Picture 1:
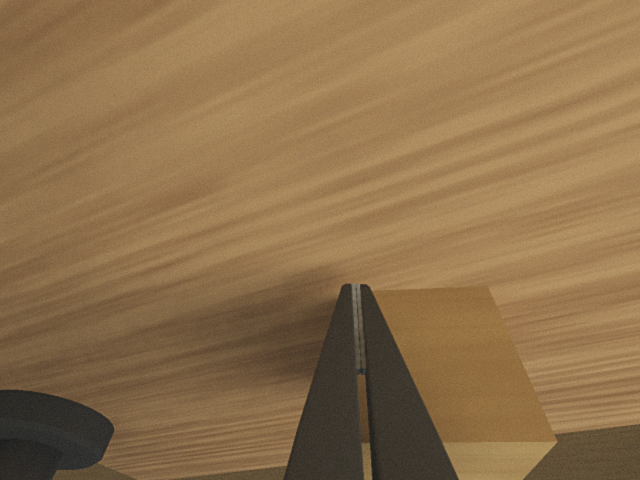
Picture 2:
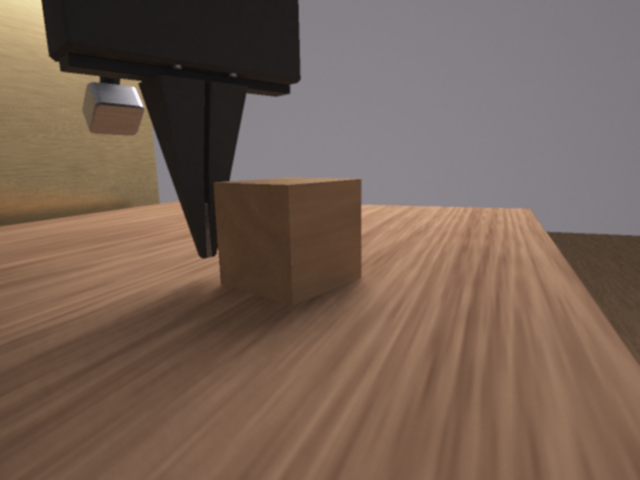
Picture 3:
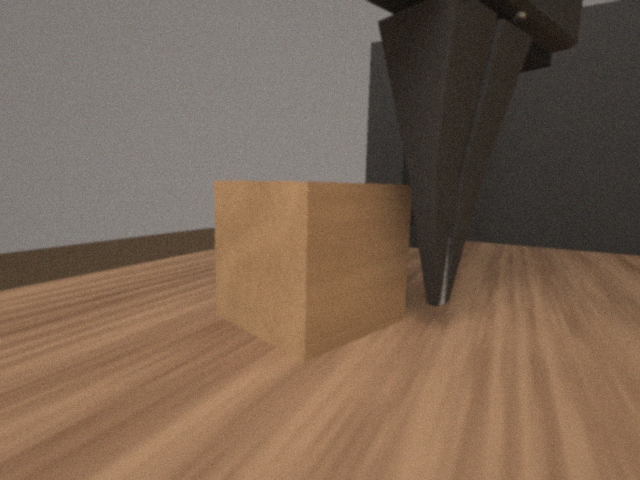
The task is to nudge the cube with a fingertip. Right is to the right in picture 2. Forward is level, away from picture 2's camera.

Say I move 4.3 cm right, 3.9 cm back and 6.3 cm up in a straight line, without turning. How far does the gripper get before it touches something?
About 1.9 cm
